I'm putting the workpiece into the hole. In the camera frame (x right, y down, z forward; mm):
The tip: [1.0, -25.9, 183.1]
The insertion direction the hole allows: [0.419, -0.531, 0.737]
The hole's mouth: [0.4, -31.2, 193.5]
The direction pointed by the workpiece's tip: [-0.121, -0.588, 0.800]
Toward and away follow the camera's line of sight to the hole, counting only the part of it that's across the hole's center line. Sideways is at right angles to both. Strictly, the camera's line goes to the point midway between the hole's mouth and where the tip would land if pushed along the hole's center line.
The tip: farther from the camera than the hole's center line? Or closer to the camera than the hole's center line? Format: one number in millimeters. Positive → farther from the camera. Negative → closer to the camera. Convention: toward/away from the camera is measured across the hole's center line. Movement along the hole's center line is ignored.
-4.8
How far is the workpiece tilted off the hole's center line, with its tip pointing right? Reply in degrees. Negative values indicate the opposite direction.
-24
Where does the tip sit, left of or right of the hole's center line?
right
